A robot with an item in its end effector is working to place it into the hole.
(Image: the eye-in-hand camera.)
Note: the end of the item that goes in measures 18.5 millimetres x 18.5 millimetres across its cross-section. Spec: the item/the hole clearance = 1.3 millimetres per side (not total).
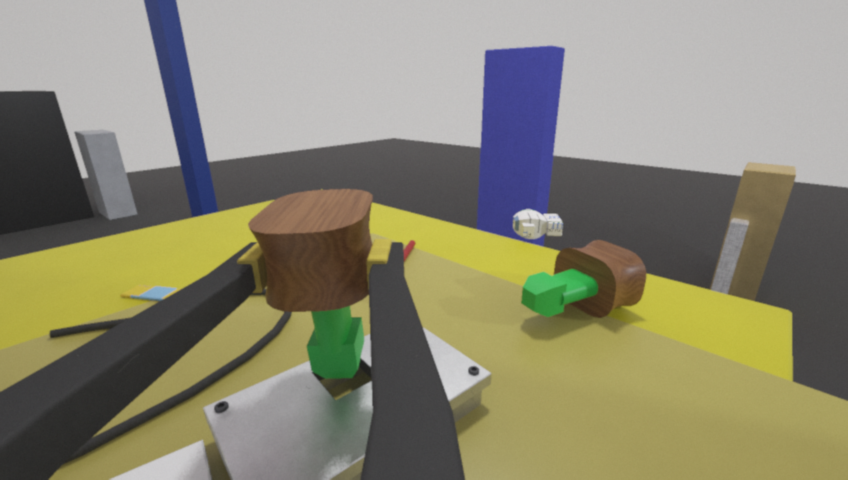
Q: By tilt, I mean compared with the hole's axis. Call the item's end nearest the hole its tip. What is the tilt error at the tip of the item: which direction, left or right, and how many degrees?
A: Right, 3°
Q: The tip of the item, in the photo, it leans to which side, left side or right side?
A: right
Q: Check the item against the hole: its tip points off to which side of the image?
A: Right
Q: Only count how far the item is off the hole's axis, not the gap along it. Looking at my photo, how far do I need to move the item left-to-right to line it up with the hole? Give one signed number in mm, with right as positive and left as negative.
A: +1.6 mm
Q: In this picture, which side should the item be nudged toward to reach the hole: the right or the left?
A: It should be nudged toward the right.
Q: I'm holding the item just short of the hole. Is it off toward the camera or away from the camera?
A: It's off toward the camera.
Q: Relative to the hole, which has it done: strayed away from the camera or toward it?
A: toward
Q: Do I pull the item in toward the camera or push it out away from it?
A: Push it out away from the camera, 1.6 mm.
